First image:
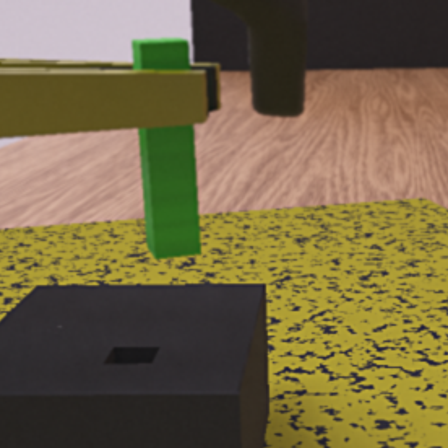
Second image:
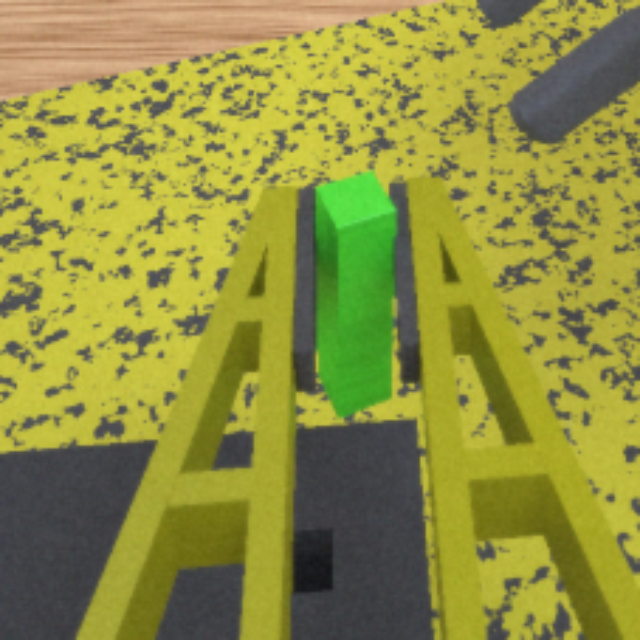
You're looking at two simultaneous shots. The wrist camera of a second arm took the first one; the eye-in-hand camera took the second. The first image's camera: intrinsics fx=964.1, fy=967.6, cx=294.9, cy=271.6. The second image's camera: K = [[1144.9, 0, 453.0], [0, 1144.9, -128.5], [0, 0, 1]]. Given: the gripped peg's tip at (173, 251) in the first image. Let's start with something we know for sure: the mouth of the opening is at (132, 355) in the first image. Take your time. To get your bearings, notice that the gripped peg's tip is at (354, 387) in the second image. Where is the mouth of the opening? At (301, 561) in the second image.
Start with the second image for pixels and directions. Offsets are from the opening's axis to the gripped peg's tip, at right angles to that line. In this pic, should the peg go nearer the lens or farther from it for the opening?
Nearer

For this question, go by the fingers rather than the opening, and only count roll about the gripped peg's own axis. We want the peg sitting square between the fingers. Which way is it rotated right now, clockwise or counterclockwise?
Right now it's rotated counterclockwise, by 20.6°.

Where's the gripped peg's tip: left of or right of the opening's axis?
right

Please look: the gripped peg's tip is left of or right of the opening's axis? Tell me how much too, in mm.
right, 8.5 mm

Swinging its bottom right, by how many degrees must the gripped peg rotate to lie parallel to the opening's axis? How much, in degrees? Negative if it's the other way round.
2.3

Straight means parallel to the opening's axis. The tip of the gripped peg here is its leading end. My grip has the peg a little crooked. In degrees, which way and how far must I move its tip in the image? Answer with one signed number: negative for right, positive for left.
-2.3°

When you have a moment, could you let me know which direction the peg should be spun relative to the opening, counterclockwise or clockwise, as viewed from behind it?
Clockwise

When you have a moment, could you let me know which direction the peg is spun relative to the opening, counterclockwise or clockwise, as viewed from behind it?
Counterclockwise
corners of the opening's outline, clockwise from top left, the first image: (113, 347), (160, 346), (151, 363), (102, 363)
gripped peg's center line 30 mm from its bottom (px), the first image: (161, 58)
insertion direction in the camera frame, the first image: [0.02, 0.96, 0.27]
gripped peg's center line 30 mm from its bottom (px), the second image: (355, 214)
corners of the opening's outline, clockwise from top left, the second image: (270, 533), (333, 527), (333, 590), (267, 596)
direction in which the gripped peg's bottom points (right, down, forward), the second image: [-0.04, 0.89, 0.45]
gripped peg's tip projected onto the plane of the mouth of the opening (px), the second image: (359, 487)
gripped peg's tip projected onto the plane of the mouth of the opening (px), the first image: (180, 371)
